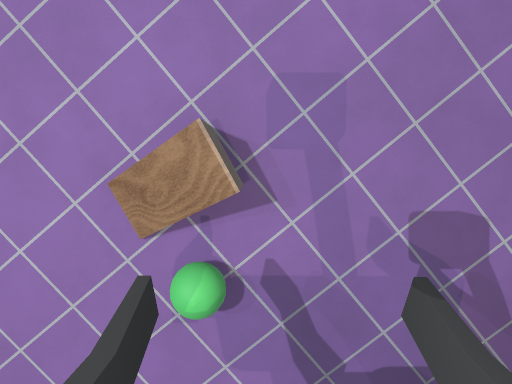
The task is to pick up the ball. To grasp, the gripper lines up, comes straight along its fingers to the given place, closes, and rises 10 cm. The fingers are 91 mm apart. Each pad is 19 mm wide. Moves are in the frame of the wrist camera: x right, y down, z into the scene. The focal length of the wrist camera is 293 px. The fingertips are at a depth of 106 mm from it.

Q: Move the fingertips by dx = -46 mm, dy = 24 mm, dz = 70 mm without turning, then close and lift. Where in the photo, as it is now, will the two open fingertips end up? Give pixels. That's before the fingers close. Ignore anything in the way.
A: (119, 294) and (271, 294)

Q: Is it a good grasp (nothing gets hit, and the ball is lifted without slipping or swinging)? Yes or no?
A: Yes

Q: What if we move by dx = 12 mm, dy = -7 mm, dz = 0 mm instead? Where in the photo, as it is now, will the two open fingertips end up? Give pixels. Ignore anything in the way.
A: (188, 277) and (440, 279)

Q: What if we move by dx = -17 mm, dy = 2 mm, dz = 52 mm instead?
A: (157, 265) and (326, 266)
